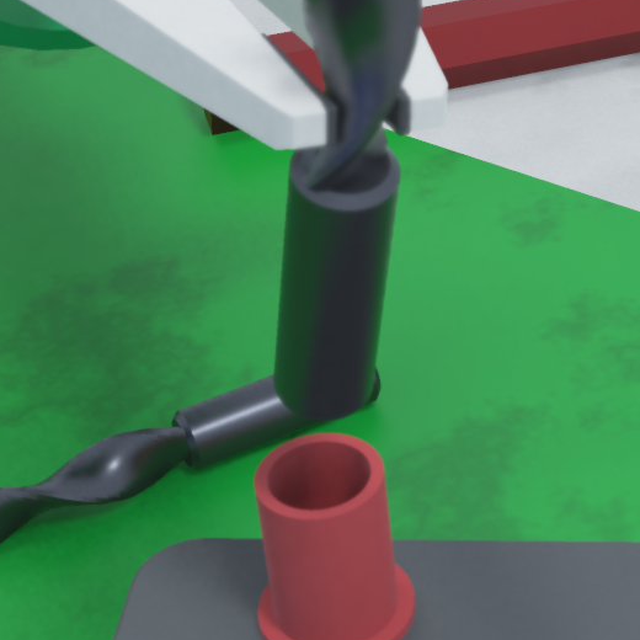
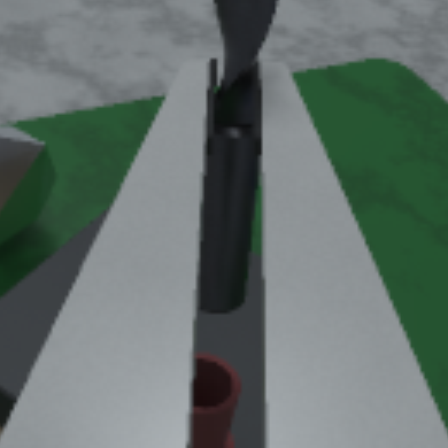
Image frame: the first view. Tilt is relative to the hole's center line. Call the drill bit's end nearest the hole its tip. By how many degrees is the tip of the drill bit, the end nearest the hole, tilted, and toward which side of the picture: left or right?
8° to the left
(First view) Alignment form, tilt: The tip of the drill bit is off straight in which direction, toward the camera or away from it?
The tip is off straight by 15° away from the camera.
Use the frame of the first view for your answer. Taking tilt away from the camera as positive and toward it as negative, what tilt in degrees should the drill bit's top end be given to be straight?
+15°
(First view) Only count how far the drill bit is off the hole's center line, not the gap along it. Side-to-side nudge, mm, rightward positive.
-1.7 mm
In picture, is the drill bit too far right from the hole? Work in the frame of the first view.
Yes
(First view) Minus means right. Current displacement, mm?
-1.7 mm
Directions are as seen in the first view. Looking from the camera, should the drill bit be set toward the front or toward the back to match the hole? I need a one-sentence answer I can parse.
It should be set toward the back.
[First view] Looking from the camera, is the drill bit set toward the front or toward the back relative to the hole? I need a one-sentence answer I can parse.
It is set toward the front.
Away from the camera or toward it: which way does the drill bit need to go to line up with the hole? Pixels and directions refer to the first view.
away
